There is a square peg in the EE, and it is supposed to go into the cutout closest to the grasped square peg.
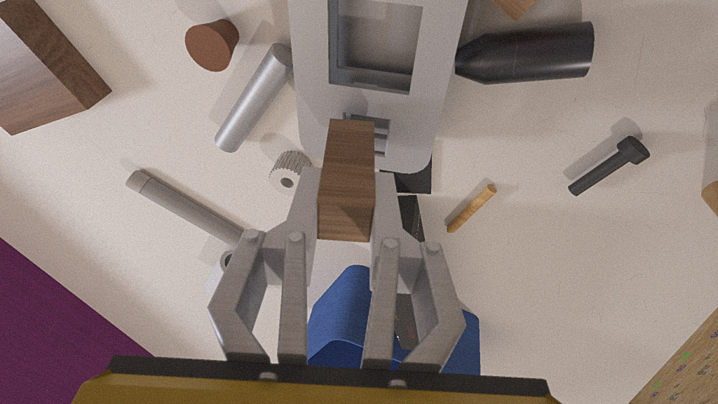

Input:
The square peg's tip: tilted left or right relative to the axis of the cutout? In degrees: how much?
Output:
Left, 9 deg
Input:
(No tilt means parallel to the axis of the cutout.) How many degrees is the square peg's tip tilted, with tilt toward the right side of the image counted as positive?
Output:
-9°
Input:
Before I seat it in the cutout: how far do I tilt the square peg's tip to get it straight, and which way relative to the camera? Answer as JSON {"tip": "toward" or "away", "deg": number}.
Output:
{"tip": "toward", "deg": 6}
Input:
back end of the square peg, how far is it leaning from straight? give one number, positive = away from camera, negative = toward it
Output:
-6°
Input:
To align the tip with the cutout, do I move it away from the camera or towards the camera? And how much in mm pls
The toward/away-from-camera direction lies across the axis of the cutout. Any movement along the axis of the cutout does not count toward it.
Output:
Away, 3 mm
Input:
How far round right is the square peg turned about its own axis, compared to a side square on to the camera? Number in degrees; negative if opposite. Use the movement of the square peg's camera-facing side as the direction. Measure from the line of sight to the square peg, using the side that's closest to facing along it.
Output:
0
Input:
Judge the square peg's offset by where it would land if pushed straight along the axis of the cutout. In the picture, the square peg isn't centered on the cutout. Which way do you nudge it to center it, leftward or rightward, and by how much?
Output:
Rightward, 7 mm
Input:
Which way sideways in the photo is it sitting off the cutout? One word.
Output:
left
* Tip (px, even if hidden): (350, 137)
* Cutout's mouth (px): (365, 135)
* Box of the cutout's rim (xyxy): [343, 113, 388, 156]
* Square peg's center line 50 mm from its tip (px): (346, 199)
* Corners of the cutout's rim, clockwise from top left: (344, 113), (388, 120), (384, 156), (343, 149)
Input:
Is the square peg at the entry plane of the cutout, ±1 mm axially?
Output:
No
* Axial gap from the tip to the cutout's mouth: 9 mm
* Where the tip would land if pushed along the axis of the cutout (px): (354, 127)
